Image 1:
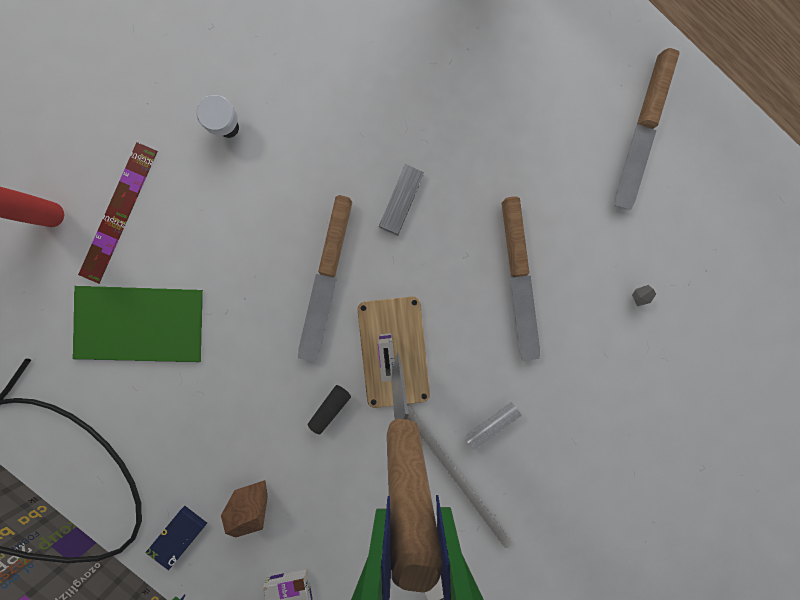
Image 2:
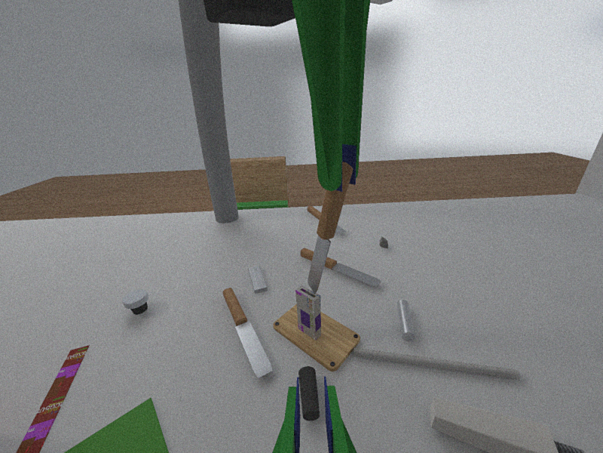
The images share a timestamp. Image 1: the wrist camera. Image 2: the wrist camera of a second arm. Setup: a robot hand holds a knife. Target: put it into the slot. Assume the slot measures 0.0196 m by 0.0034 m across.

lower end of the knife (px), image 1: (395, 362)
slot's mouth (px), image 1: (387, 361)
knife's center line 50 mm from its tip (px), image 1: (399, 402)
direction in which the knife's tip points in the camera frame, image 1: [-0.06, -0.27, 0.96]
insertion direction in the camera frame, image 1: [-0.04, -0.01, 1.00]
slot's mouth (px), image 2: (307, 292)
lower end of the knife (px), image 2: (311, 288)
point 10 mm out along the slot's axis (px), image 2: (307, 285)
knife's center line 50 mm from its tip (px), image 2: (320, 254)
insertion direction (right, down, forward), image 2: [0.05, 0.89, 0.45]
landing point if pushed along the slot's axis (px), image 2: (311, 290)
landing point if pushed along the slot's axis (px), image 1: (395, 361)

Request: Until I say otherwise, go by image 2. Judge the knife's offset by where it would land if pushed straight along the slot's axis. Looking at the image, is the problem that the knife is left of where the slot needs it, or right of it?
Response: It's right of it.

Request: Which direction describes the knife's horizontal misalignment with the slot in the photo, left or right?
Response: Right

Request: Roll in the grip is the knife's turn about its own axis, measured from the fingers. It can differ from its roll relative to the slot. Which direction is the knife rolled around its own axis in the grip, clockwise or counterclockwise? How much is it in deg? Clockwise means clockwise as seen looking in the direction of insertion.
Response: clockwise, 16.4 degrees

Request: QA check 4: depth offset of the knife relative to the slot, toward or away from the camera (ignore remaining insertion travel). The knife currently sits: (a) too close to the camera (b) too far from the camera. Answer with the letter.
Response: b

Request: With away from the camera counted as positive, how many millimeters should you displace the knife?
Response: -4 mm

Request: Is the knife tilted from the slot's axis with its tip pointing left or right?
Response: left

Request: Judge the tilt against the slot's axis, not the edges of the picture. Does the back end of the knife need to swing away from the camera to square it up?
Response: Yes

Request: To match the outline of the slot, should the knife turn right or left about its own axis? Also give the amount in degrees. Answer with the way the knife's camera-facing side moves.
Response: right, 19.4 degrees

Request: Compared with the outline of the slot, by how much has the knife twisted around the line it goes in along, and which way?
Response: Clockwise, 19.4°.

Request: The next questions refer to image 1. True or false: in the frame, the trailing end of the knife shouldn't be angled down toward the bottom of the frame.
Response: True

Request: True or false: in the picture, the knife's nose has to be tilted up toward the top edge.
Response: False
